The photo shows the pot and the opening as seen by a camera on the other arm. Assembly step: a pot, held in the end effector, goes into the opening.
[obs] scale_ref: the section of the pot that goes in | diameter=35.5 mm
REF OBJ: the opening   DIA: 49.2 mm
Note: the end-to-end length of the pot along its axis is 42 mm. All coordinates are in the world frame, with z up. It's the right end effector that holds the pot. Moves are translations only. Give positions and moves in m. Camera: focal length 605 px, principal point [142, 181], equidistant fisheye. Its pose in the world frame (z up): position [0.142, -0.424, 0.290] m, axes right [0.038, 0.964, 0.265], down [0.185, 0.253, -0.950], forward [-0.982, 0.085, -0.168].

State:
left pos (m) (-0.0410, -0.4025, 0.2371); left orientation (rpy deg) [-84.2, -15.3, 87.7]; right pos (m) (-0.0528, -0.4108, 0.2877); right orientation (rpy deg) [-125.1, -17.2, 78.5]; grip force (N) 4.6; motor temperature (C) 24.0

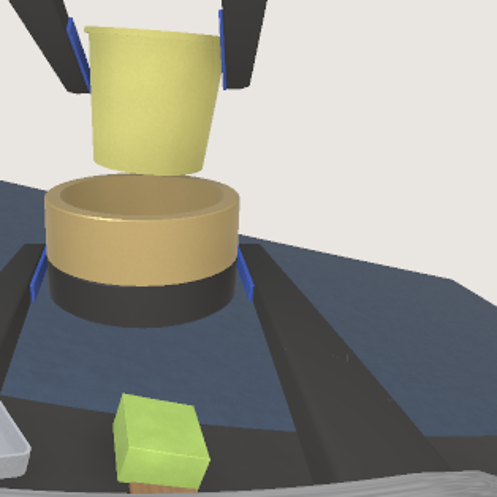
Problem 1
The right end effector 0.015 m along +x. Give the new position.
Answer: (-0.0378, -0.4108, 0.2877)
